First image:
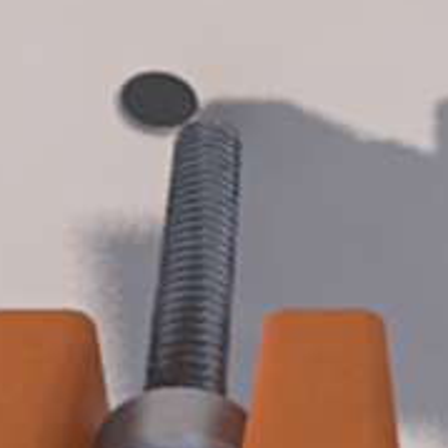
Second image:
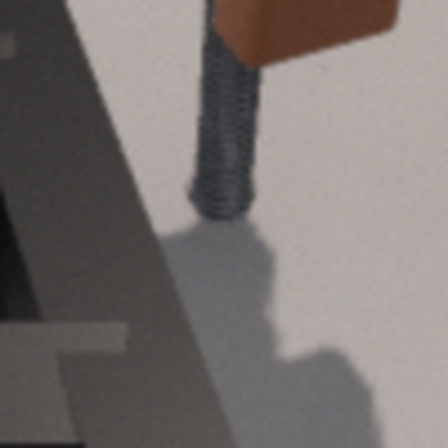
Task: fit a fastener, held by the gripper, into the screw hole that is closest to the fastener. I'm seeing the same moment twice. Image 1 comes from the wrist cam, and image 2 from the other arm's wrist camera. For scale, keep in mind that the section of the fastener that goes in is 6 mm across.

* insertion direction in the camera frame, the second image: [-0.07, 0.82, 0.56]
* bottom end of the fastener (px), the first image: [208, 144]
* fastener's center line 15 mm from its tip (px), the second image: [229, 94]
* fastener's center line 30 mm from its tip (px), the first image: [184, 397]
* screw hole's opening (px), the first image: [158, 106]
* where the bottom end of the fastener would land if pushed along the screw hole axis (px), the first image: [211, 126]
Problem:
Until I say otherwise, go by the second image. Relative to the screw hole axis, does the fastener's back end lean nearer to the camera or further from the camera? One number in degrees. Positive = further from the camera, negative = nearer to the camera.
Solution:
-3
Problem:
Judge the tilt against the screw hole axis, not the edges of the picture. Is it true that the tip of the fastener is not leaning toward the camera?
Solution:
Yes
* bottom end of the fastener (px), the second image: [221, 204]
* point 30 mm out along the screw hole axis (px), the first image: [100, 345]
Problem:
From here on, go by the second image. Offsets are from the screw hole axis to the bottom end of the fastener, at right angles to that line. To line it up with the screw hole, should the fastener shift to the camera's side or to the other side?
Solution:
the other side
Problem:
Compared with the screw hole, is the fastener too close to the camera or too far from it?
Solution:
Too close
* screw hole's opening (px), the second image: [221, 190]
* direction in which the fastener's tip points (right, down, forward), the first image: [-0.08, -0.54, 0.84]
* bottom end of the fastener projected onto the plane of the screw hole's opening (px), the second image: [220, 224]
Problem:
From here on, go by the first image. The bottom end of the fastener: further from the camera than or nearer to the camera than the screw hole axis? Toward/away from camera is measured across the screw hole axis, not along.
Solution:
further
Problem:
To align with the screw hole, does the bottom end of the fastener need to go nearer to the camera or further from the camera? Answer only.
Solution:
nearer
